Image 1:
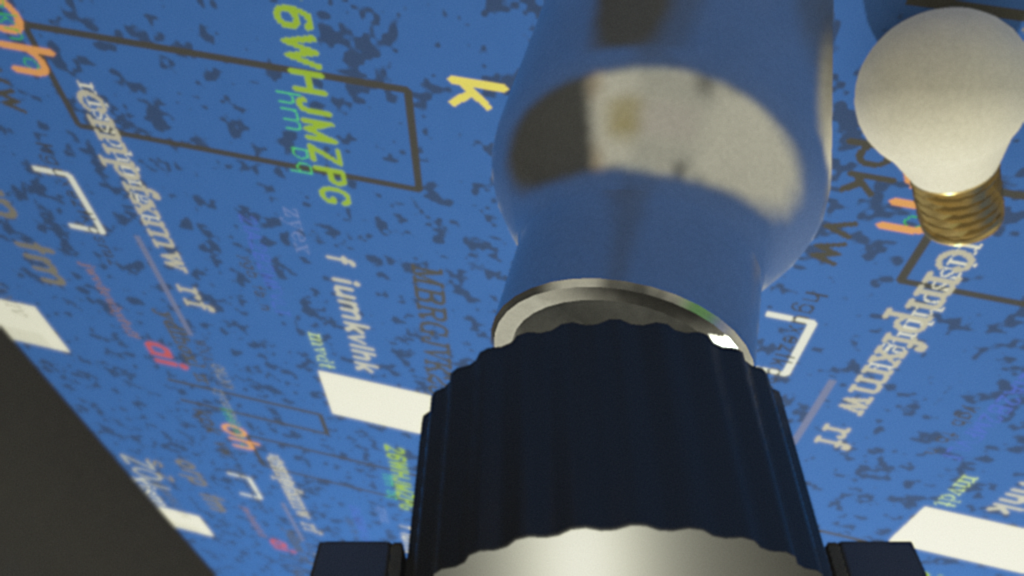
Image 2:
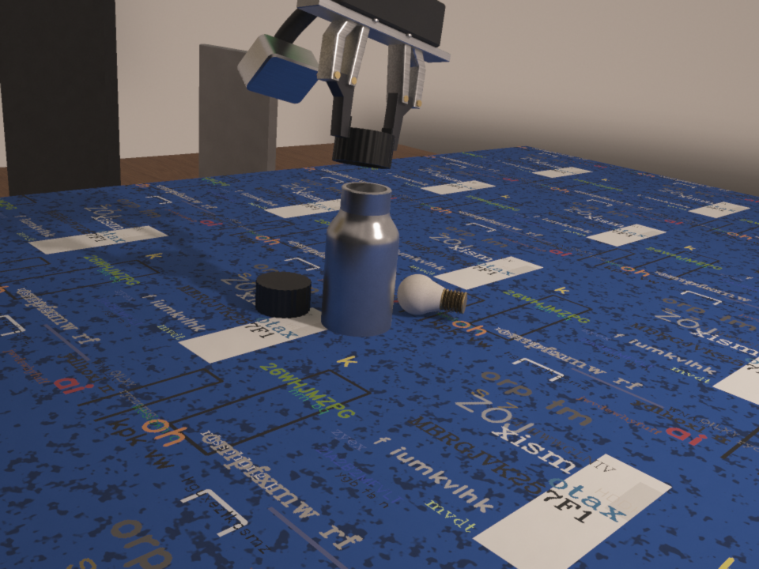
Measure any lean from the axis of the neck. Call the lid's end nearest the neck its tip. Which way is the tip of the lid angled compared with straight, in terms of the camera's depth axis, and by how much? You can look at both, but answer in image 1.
Away from the camera, 8.5°

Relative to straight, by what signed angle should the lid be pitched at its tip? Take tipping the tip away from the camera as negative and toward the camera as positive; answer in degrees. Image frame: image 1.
+8.5°

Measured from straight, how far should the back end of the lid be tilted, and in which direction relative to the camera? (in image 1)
8.5°, away from the camera

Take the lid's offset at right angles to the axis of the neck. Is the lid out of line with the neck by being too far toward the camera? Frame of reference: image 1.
Yes

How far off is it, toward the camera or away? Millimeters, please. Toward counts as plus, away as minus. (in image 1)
+6.7 mm

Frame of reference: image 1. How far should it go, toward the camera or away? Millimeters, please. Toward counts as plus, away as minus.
-6.7 mm

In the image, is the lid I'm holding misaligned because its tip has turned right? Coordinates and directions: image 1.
No

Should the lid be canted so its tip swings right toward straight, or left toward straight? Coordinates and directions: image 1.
Right

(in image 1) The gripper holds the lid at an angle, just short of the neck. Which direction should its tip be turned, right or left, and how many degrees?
Right, 13.2 degrees
